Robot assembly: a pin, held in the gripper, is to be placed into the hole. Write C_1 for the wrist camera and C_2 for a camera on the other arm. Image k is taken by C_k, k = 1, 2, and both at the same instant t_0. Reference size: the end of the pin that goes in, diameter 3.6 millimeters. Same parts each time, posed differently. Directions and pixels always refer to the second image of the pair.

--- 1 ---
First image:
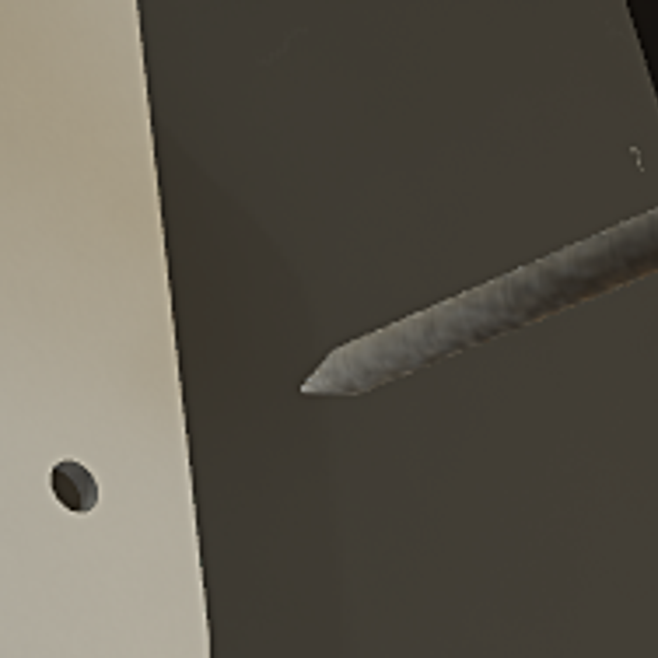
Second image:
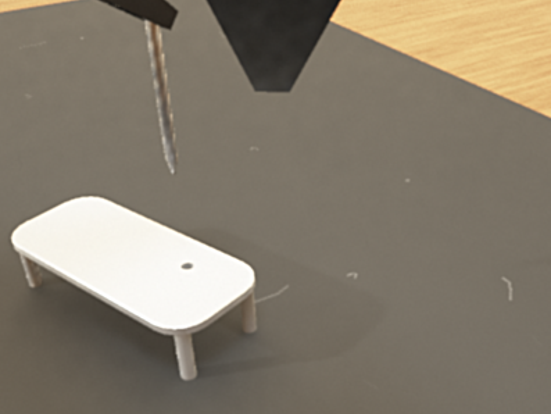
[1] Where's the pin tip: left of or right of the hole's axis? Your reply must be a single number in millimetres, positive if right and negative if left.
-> 0.0
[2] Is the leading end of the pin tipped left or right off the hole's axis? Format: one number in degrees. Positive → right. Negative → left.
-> 0.0
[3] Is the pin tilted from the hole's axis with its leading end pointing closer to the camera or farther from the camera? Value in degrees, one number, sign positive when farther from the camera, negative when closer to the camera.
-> 0.0
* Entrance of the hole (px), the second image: (187, 266)
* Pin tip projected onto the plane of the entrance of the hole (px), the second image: (187, 266)
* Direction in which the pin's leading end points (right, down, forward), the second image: [0.03, 0.79, 0.61]
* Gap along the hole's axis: 33.9 mm

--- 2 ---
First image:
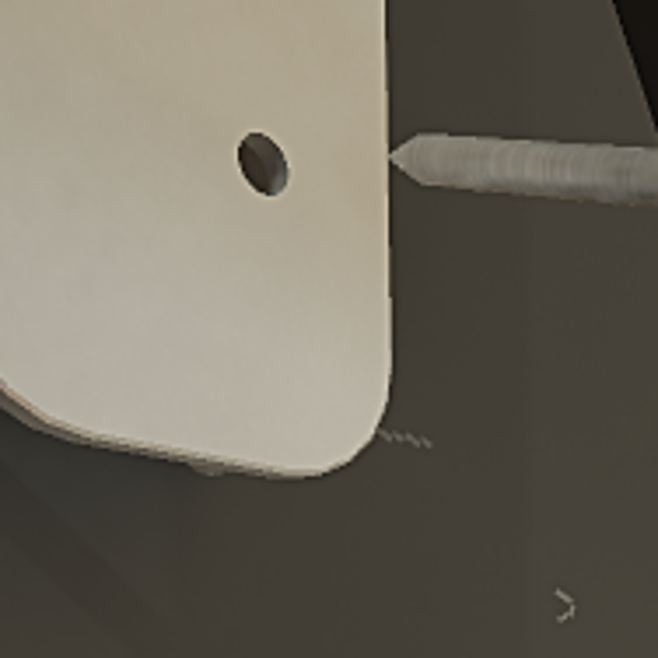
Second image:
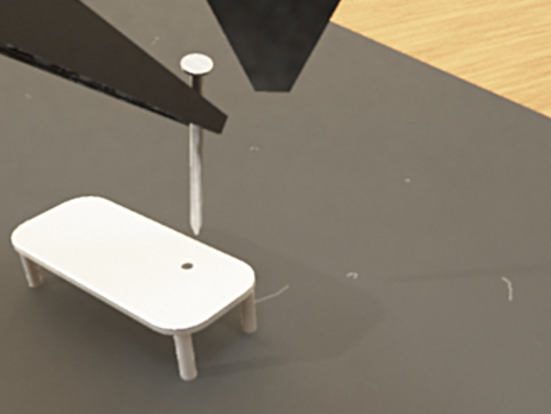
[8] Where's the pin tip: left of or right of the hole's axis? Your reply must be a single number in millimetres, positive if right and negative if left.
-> 4.4
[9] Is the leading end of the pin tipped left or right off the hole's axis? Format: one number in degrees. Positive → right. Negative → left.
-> -5.0
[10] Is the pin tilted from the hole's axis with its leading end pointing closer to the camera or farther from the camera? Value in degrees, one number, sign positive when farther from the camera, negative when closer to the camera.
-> 16.5
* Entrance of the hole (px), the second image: (187, 266)
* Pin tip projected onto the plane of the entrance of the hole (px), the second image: (199, 257)
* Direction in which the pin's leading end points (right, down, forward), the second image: [-0.10, 0.59, 0.80]
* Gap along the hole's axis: 9.2 mm

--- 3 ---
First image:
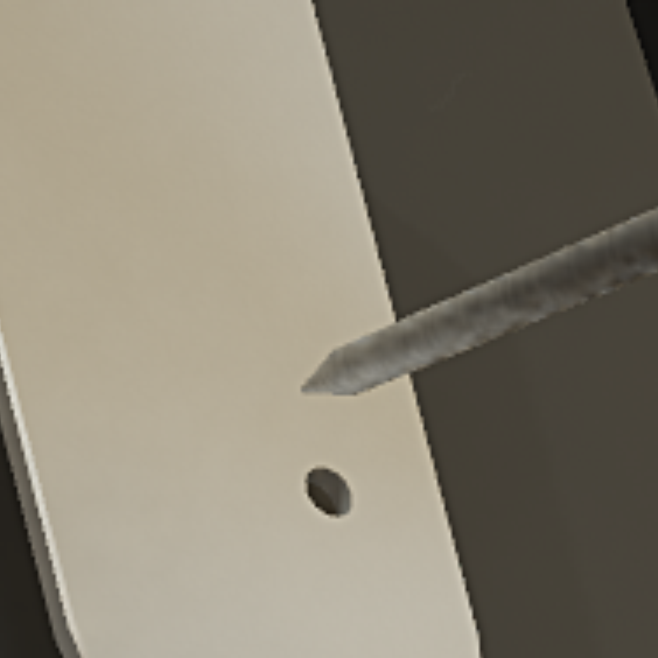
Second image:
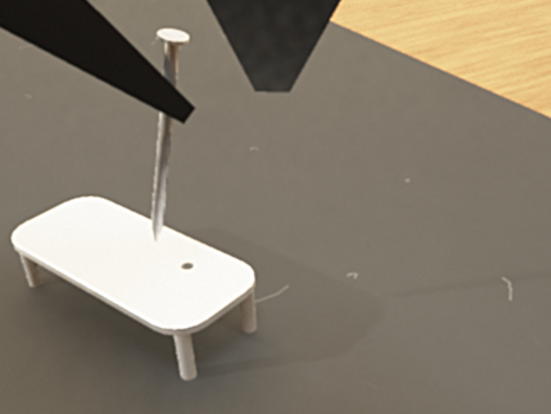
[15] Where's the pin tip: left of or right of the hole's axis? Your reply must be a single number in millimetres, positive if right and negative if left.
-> -8.9
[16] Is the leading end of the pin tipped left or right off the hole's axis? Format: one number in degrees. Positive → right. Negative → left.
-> -12.0
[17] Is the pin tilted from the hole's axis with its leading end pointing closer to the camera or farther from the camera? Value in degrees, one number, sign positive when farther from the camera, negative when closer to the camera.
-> 4.4
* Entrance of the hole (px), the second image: (187, 266)
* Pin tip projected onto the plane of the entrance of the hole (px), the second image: (162, 278)
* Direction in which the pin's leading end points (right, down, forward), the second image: [-0.19, 0.76, 0.63]
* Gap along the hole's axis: 14.3 mm

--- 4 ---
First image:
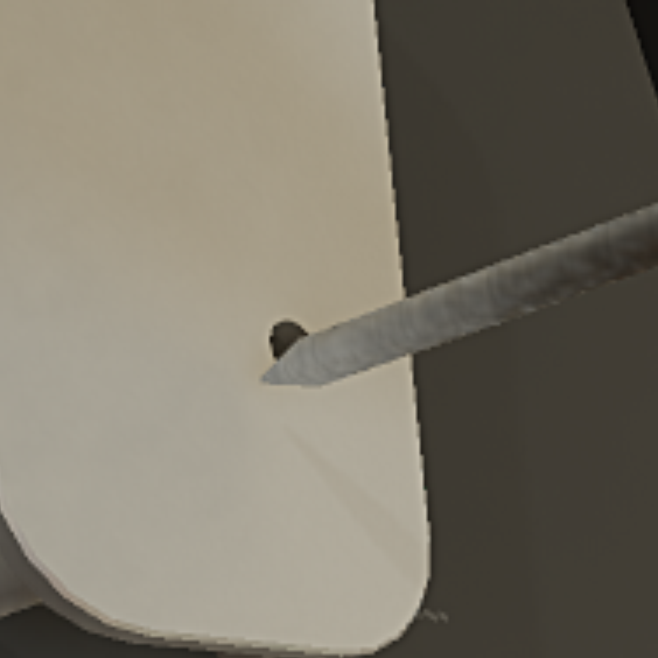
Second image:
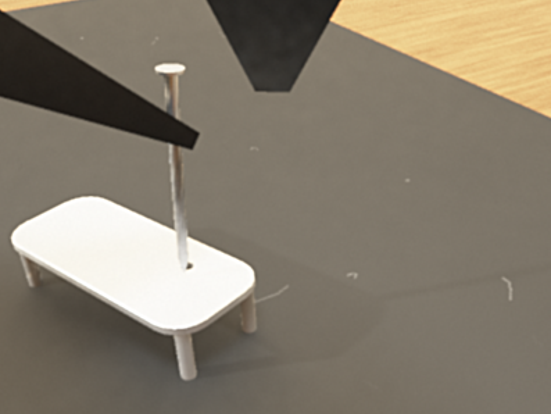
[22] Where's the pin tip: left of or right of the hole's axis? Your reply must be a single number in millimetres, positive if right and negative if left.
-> -1.4
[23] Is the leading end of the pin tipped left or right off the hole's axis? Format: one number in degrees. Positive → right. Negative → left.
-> -3.9
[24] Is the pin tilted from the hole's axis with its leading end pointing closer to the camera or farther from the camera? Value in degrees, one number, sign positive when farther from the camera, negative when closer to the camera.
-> -3.6
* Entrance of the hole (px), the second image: (187, 266)
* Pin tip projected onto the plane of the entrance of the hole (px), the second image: (184, 277)
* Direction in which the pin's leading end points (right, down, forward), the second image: [-0.02, 0.83, 0.55]
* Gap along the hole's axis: 2.0 mm

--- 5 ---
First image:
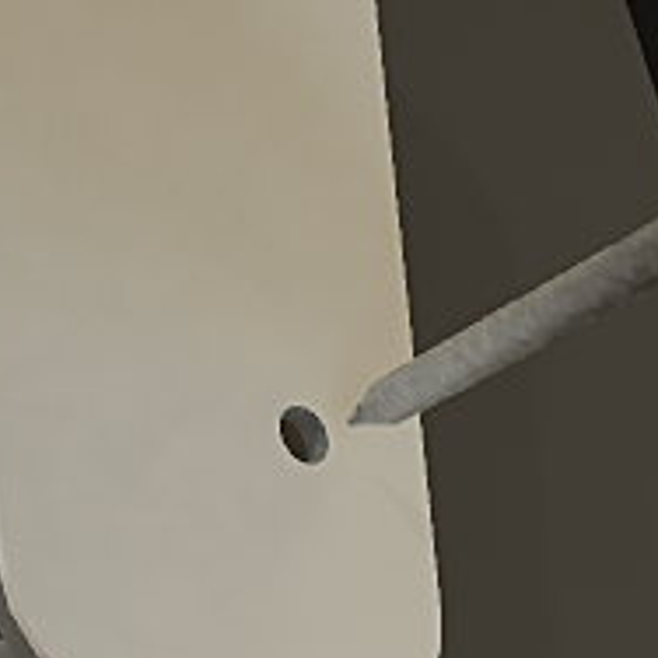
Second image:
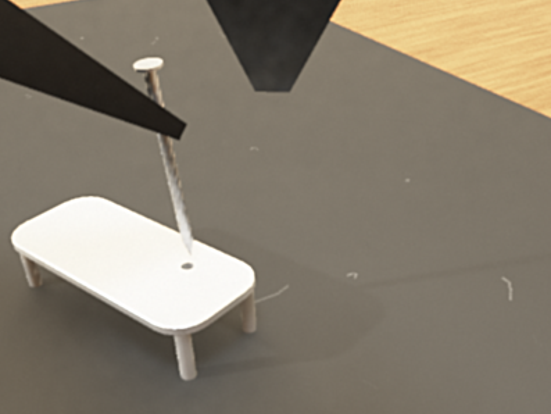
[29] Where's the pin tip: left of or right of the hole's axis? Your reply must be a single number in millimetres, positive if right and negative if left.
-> 1.7
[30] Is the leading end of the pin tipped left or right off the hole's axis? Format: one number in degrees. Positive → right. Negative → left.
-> 3.9
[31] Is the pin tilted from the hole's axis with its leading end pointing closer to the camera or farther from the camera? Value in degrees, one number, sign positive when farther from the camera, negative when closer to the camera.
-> 0.8
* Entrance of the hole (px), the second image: (187, 266)
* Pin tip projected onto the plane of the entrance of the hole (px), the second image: (191, 261)
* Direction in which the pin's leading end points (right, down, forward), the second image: [0.10, 0.77, 0.63]
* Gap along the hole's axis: 2.4 mm

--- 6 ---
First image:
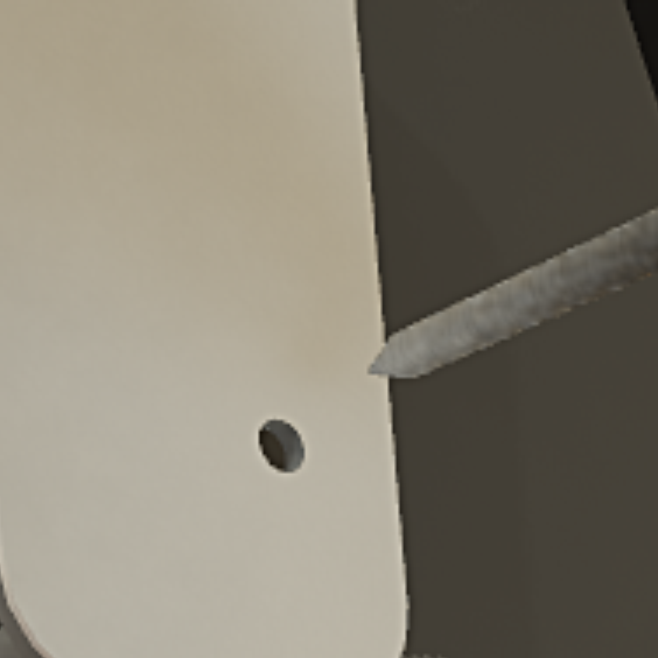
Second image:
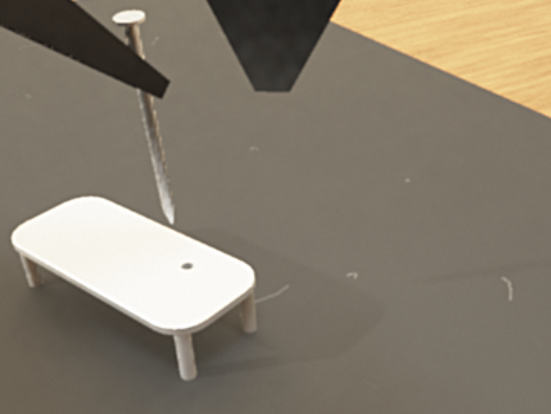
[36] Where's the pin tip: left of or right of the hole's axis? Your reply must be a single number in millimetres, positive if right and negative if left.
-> -2.9
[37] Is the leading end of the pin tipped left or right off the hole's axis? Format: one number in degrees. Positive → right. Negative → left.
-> 2.4
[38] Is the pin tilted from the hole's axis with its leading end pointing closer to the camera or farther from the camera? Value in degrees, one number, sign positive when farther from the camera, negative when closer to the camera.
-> 4.3
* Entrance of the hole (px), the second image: (187, 266)
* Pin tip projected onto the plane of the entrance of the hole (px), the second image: (178, 267)
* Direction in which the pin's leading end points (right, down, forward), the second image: [0.06, 0.73, 0.68]
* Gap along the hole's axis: 17.0 mm
